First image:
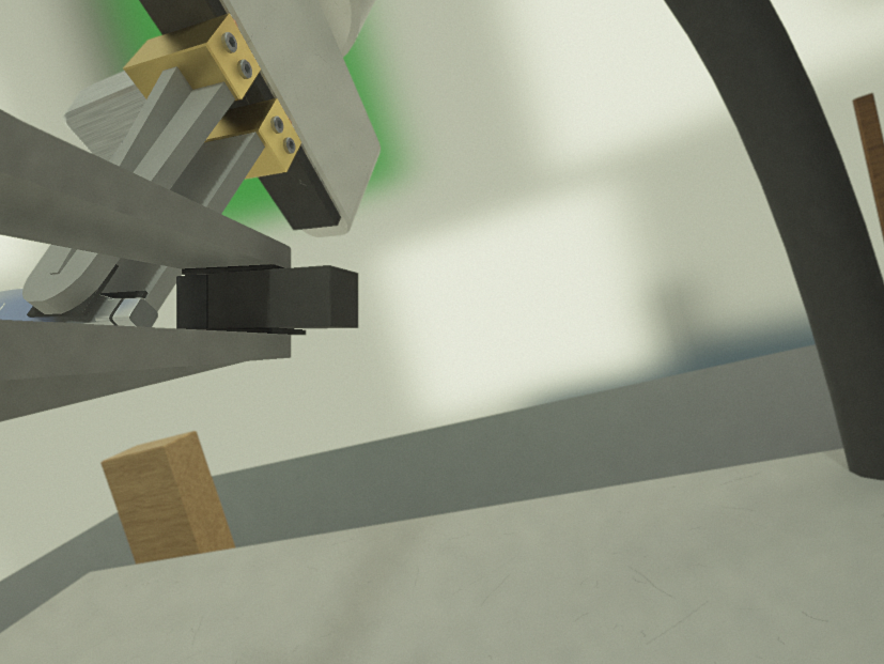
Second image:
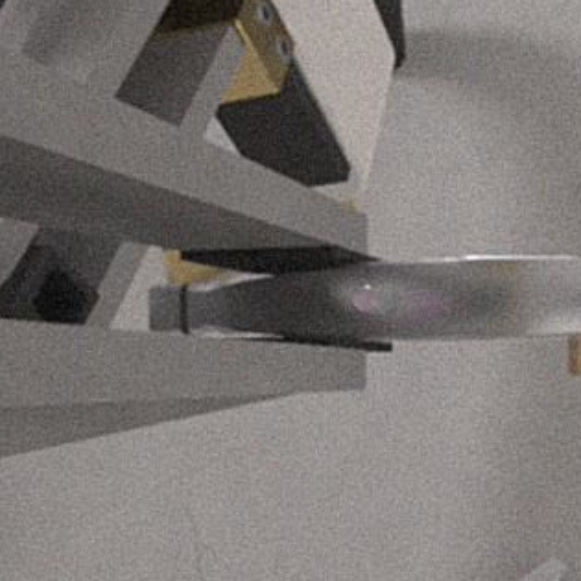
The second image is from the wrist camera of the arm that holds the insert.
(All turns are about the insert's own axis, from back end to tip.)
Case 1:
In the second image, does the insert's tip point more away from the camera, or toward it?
away
